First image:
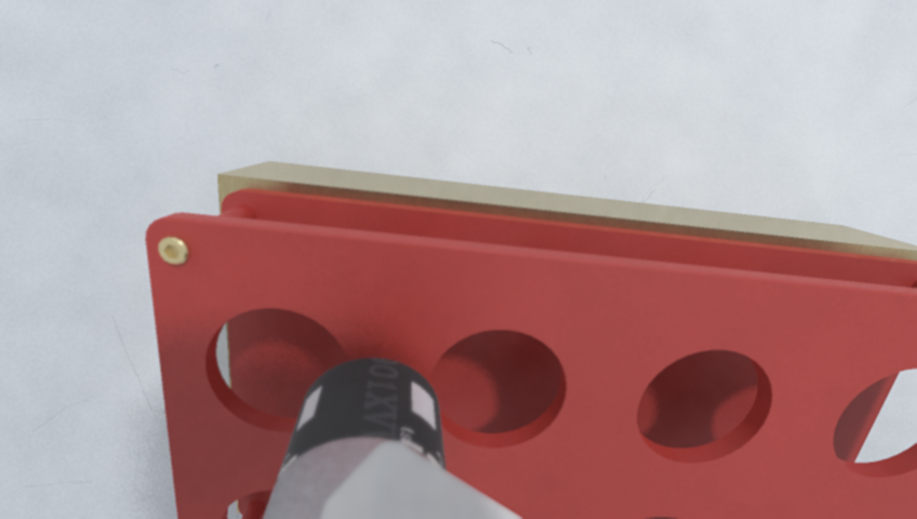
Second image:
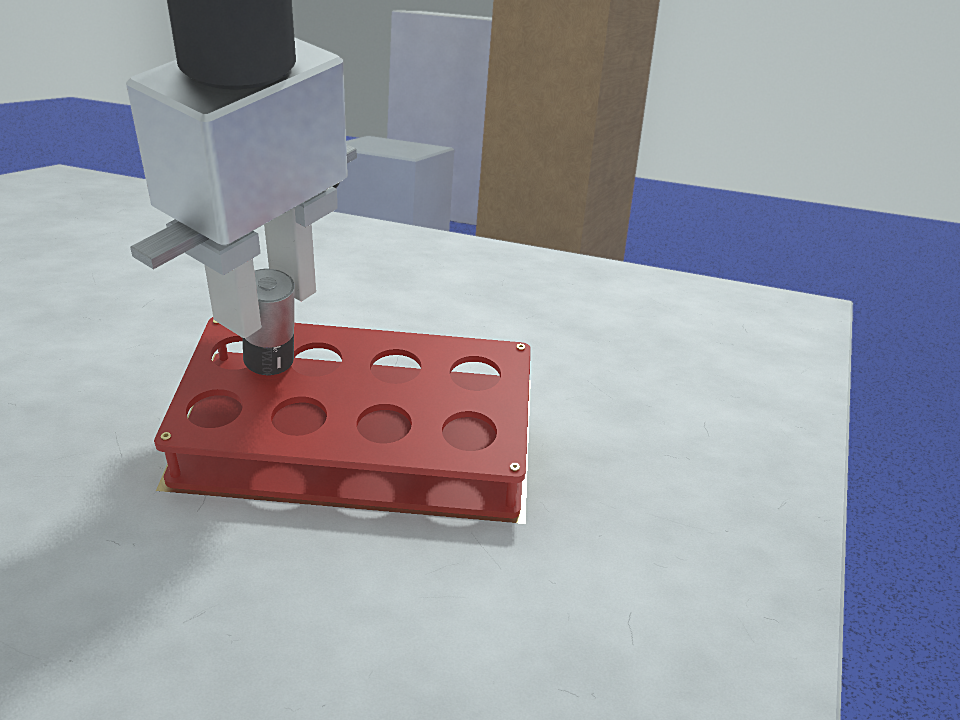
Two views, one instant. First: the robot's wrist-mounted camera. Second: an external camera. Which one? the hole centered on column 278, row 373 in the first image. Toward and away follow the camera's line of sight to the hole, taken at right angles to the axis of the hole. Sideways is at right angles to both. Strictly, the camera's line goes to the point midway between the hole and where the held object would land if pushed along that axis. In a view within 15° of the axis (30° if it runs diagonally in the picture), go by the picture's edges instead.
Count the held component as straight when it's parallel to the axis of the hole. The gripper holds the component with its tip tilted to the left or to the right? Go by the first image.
The tip is tilted to the left.
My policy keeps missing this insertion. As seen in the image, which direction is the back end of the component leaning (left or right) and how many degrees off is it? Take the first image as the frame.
Right, 5.5 degrees
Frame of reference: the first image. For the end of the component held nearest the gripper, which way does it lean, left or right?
right
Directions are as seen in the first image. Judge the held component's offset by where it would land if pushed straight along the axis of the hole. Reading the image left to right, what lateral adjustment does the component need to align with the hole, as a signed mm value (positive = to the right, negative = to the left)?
-19.4 mm
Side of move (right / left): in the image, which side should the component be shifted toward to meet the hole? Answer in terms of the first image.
Left
